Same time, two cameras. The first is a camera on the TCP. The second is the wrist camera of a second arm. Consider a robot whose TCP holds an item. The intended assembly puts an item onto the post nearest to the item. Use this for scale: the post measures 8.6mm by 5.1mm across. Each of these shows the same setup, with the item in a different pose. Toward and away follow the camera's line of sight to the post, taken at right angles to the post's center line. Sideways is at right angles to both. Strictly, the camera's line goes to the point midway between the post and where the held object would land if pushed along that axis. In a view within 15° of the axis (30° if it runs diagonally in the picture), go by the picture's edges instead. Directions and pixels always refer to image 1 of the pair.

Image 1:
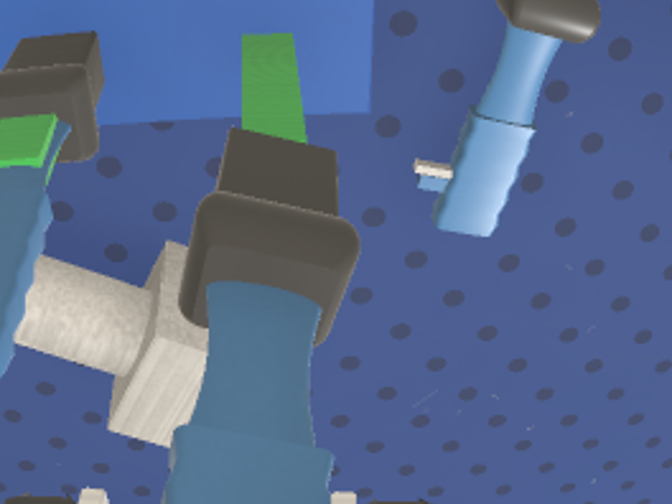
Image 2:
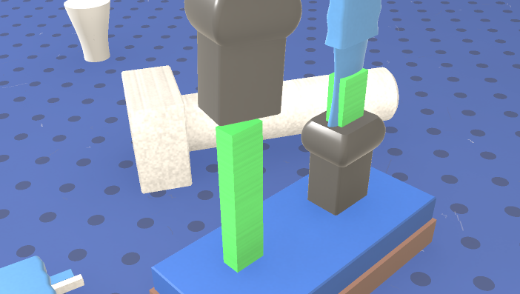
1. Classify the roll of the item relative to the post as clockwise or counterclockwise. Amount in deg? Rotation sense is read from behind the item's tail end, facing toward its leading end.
clockwise, 15 degrees
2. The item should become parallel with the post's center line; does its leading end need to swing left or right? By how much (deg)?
left, 4 degrees
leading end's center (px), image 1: (275, 171)

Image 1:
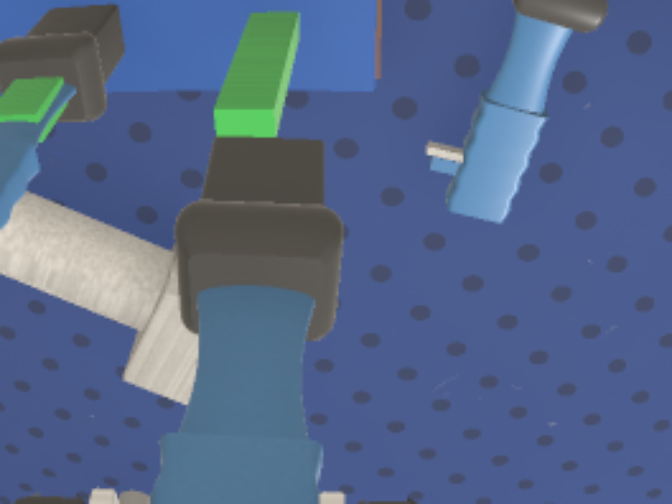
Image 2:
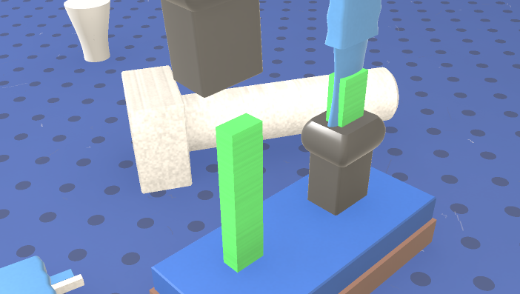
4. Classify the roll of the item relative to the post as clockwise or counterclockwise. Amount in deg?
clockwise, 4 degrees
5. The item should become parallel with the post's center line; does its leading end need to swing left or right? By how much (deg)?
right, 4 degrees
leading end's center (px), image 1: (268, 171)

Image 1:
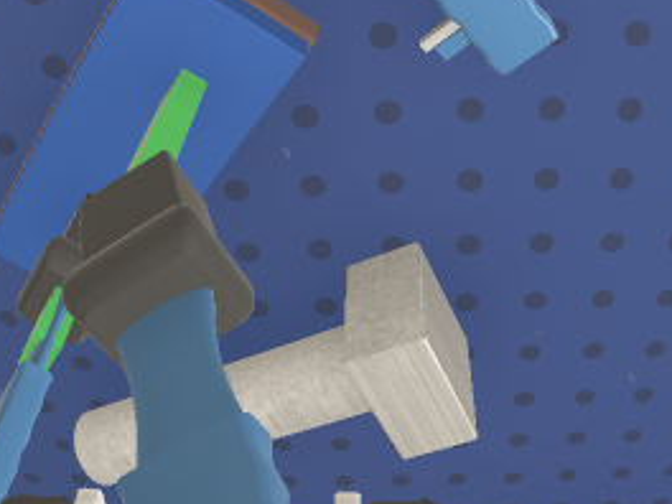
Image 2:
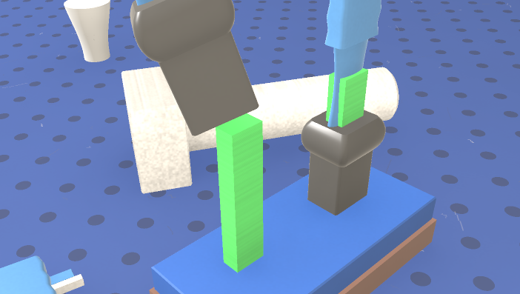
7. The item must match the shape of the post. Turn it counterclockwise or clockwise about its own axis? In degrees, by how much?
counterclockwise, 28 degrees
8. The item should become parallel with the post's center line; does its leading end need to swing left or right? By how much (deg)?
right, 16 degrees
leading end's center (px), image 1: (142, 204)

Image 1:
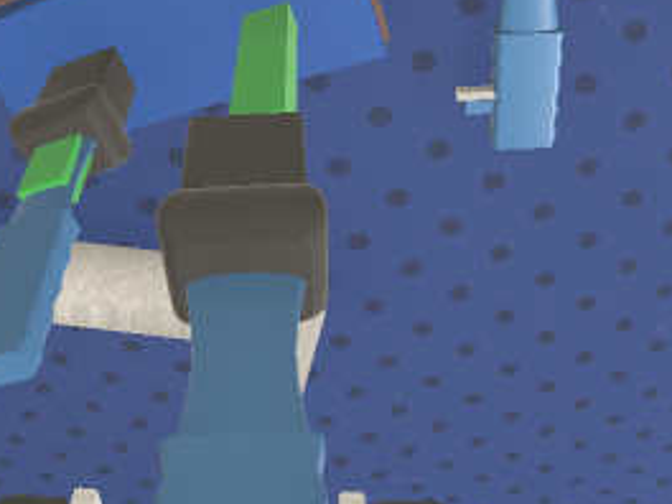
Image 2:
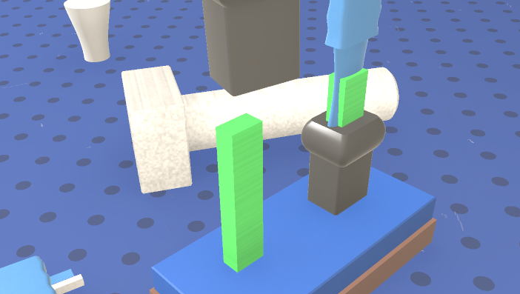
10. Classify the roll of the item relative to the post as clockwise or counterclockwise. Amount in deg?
clockwise, 16 degrees
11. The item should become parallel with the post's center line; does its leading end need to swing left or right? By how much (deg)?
right, 2 degrees
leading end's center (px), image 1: (248, 148)

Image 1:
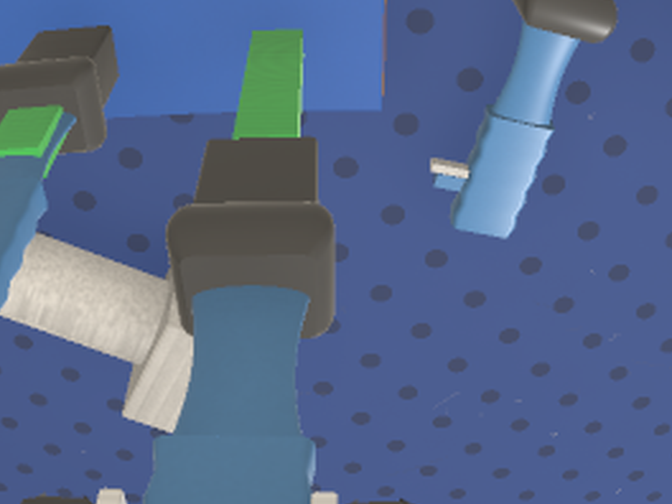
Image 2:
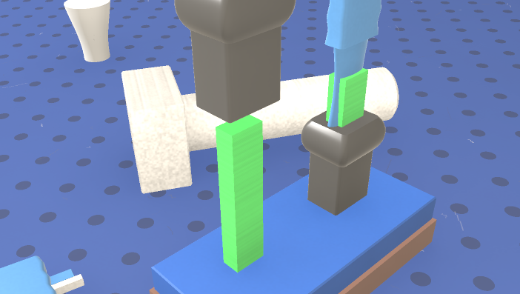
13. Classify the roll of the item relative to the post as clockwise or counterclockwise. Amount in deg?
0 degrees
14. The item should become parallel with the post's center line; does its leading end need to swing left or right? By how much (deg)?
0 degrees
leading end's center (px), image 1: (263, 171)

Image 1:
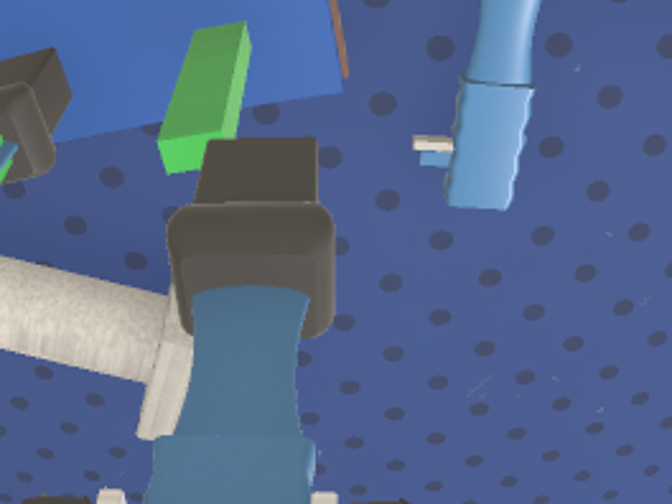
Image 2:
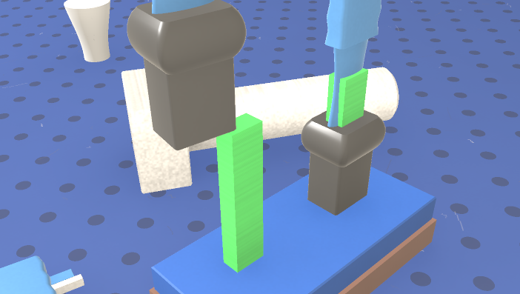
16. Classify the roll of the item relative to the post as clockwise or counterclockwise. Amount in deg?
clockwise, 9 degrees
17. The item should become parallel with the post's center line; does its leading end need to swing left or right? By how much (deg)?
0 degrees
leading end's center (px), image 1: (263, 171)
